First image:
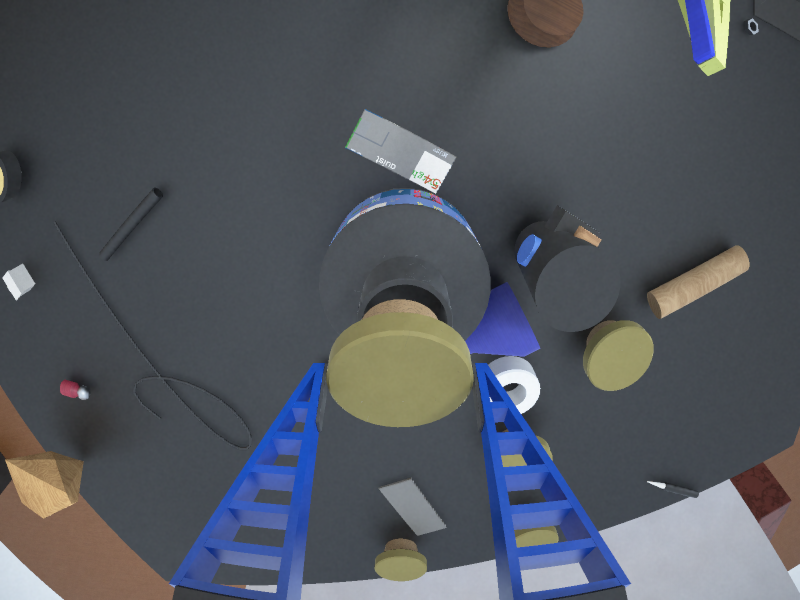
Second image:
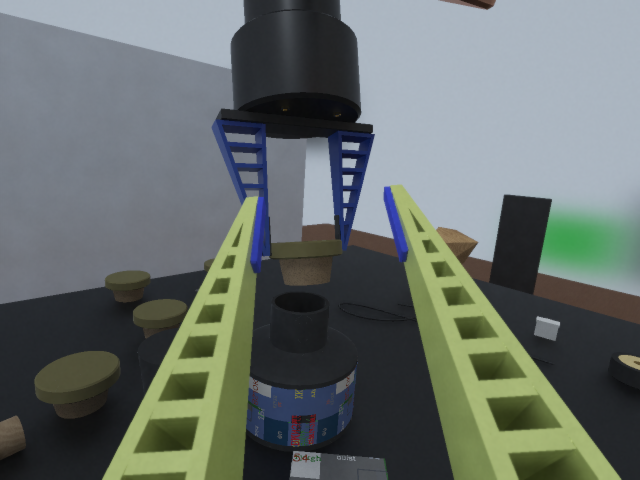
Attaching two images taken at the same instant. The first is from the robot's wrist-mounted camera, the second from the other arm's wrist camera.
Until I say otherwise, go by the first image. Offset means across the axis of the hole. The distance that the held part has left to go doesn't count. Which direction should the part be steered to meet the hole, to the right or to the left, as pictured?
It should be steered to the right.
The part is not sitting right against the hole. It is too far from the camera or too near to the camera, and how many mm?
Too near to the camera, by 5 mm.
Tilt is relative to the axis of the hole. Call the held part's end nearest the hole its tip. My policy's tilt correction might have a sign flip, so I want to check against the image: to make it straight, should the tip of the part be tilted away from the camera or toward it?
The tip should be tilted away from the camera.
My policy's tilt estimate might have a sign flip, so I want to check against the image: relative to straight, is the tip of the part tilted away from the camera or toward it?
The tip is tilted toward the camera.
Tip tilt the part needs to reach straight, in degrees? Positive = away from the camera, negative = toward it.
+14°
